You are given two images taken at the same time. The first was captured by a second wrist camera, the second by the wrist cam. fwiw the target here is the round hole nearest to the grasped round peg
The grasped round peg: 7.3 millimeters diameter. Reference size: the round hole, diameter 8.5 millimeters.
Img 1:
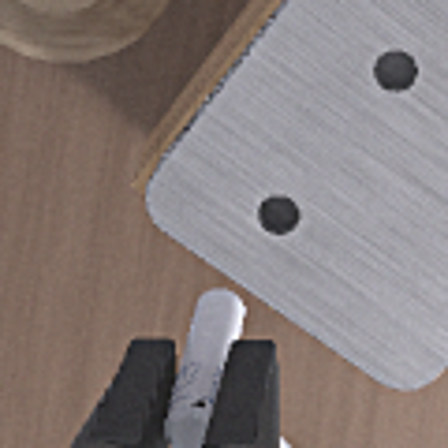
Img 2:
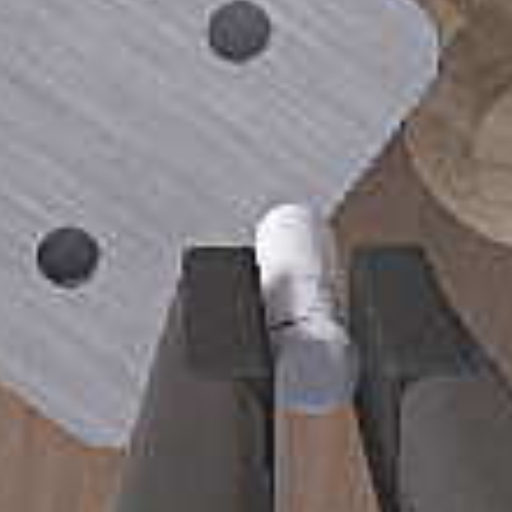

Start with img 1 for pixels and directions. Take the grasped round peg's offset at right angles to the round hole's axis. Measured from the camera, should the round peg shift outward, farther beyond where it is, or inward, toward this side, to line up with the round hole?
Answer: Outward

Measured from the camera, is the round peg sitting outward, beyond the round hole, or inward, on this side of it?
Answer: Inward

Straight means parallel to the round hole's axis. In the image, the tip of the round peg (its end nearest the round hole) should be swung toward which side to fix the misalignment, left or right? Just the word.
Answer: right

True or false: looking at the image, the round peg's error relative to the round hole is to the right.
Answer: False
